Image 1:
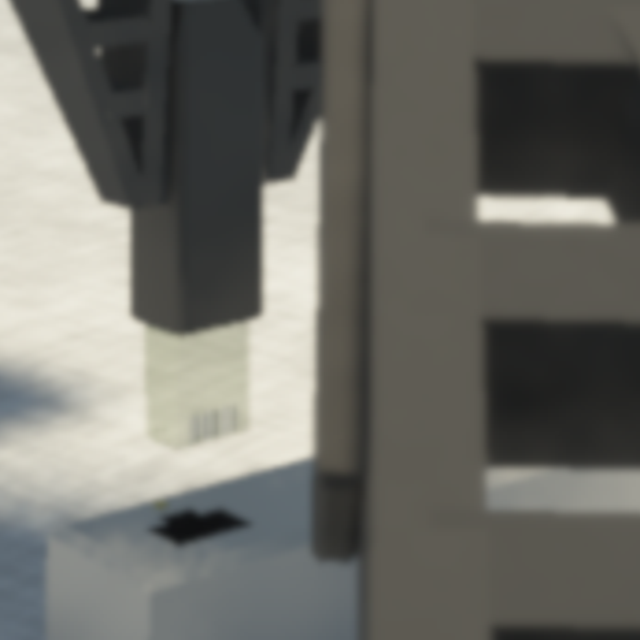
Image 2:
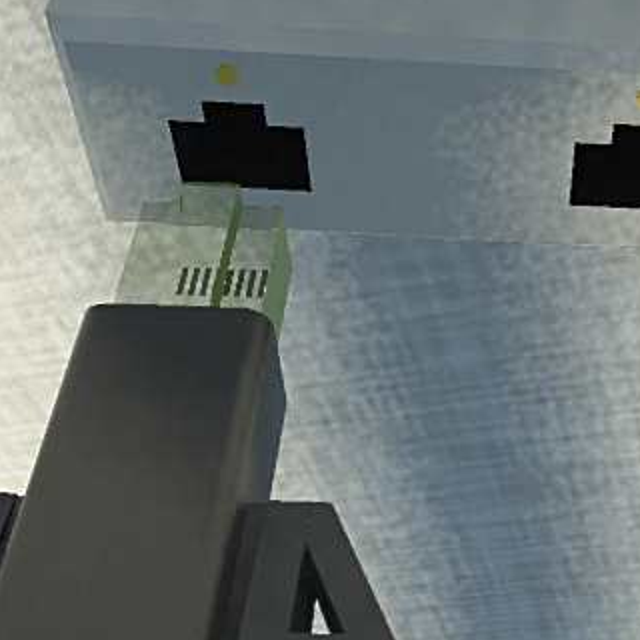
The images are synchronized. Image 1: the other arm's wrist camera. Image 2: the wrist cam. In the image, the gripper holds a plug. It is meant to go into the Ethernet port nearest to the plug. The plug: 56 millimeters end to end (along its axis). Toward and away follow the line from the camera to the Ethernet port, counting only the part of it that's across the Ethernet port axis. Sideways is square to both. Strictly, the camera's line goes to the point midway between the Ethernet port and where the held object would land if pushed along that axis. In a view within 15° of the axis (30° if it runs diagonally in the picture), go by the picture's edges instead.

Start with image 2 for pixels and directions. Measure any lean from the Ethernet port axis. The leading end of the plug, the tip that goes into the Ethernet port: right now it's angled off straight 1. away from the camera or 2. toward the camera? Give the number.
1
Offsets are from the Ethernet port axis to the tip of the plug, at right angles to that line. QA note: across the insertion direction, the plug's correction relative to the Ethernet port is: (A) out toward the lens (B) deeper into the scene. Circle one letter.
B
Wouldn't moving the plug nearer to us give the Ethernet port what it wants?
No
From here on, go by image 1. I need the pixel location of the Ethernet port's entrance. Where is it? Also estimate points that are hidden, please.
(200, 526)
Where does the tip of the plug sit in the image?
(197, 435)
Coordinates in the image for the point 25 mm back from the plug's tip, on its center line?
(196, 240)
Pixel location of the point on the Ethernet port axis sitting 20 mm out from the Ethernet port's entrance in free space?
(204, 374)
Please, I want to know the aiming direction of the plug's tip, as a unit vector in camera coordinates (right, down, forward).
[0.00, 1.00, 0.09]
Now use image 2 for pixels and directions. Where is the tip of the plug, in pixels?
(220, 234)
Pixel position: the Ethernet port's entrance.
(241, 156)
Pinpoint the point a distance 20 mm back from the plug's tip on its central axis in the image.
(179, 402)
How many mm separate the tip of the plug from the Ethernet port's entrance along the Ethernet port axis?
11.7 mm
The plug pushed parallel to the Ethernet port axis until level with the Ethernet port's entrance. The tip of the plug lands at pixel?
(240, 147)
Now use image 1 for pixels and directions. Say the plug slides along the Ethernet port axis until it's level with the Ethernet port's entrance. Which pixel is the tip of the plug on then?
(195, 524)
